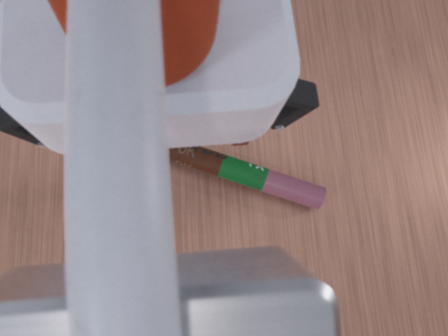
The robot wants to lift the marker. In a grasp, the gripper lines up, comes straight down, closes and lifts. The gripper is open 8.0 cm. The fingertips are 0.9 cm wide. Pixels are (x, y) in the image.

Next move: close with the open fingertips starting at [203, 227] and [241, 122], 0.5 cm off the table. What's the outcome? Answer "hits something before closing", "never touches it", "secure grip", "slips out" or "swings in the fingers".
secure grip
